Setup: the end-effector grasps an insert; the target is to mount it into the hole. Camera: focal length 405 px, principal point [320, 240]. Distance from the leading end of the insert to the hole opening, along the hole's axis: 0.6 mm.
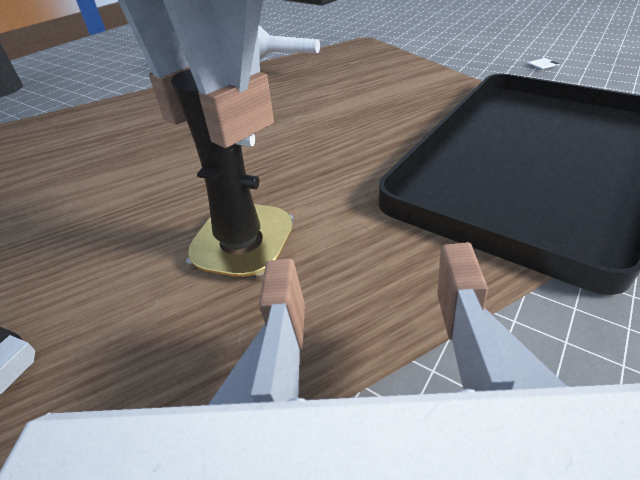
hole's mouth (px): [241, 239]
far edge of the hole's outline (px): [237, 226]
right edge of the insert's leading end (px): [256, 233]
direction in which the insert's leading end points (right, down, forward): [0.02, 0.72, 0.69]
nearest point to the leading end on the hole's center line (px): [240, 238]
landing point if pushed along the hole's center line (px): [238, 237]

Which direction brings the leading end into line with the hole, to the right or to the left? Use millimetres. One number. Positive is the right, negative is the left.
1.0

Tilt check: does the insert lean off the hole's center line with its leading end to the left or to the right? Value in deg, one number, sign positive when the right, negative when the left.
-2

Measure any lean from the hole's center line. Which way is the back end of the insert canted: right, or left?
It's canted right.
